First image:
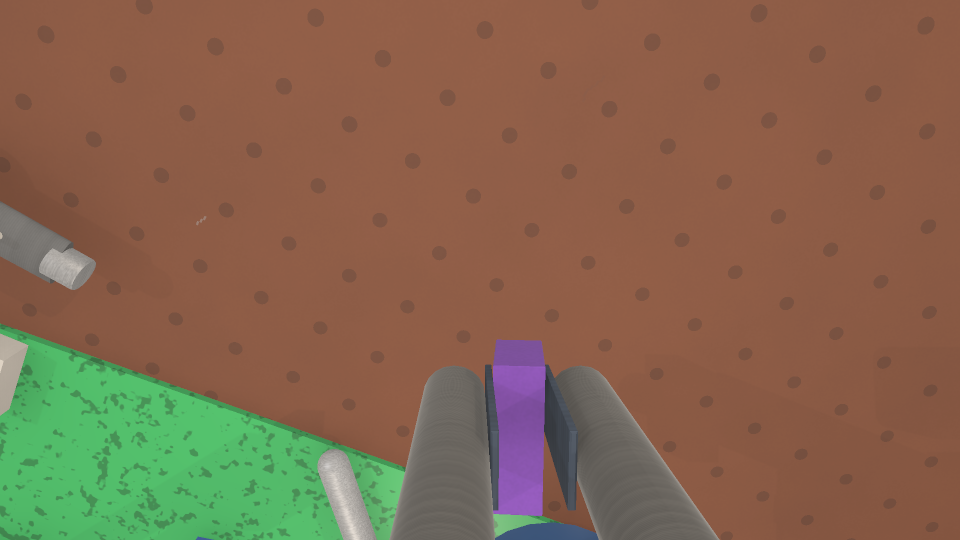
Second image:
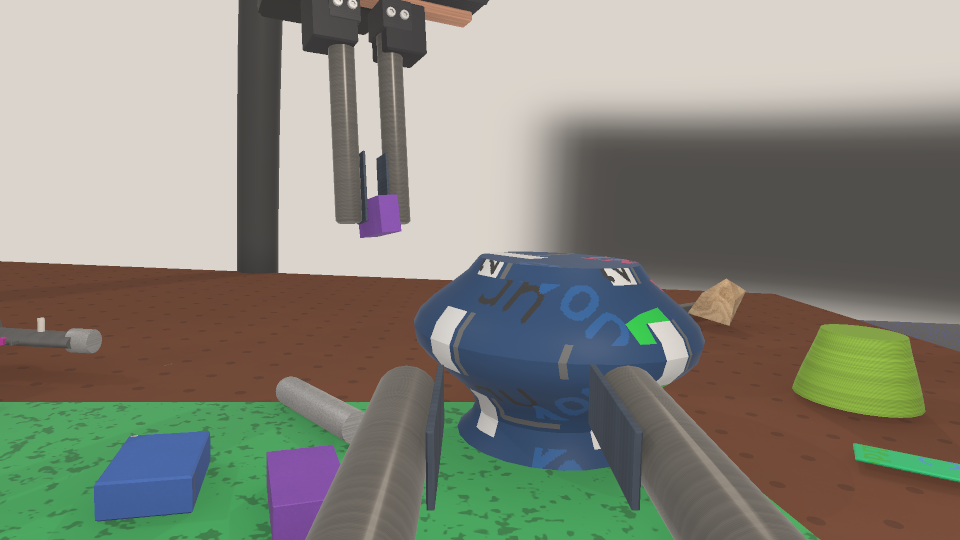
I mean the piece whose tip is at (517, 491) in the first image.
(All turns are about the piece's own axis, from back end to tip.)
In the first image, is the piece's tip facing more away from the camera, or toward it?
away
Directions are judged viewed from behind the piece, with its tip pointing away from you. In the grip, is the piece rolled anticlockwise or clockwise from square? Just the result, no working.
clockwise
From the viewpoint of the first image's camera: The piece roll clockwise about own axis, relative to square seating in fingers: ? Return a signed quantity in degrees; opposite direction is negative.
4
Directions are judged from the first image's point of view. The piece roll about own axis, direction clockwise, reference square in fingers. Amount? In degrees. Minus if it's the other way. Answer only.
4
